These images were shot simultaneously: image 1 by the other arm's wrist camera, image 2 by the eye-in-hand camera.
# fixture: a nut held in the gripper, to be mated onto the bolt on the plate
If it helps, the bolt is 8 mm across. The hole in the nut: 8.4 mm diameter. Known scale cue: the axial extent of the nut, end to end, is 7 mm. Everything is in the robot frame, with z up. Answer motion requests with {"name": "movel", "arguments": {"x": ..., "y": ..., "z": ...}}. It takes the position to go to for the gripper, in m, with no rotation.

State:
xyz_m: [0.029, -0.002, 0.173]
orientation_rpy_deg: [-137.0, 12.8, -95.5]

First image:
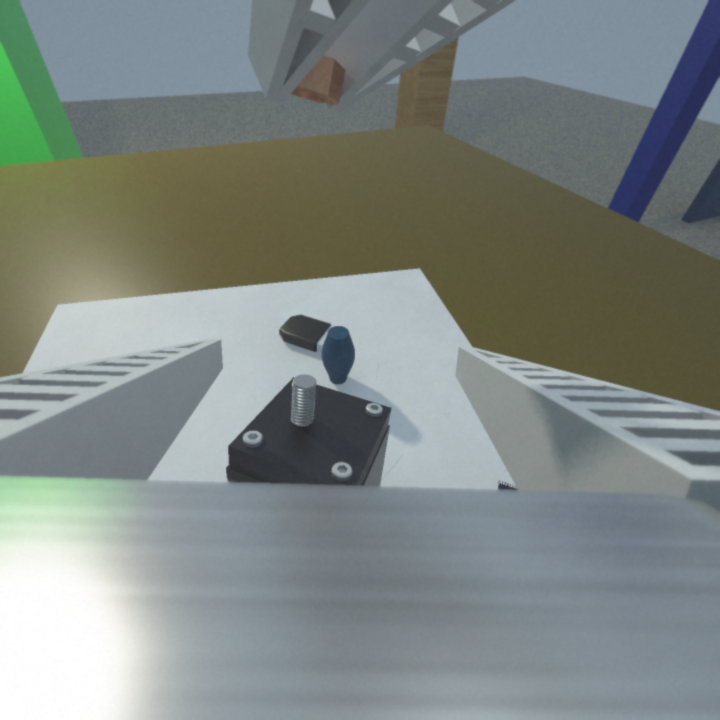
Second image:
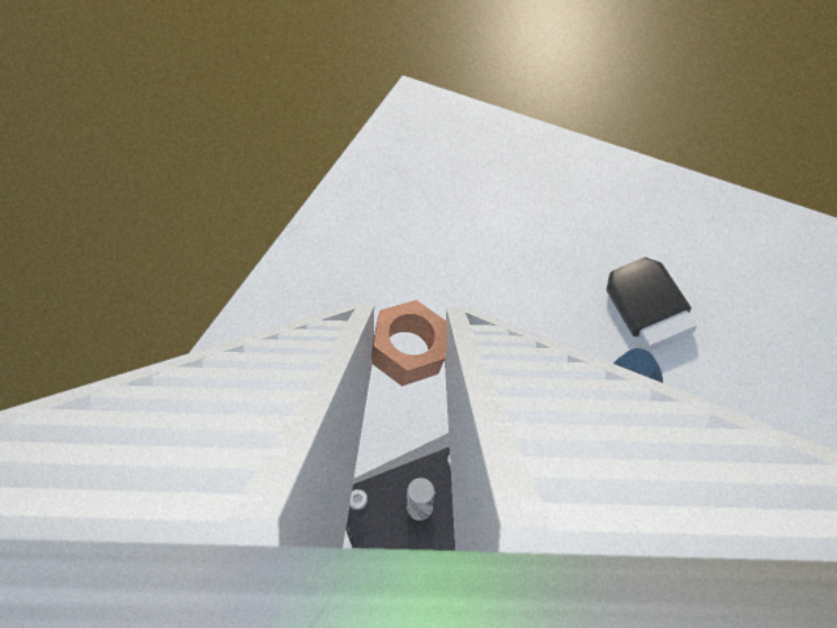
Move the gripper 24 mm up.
{"name": "movel", "arguments": {"x": 0.029, "y": -0.002, "z": 0.197}}
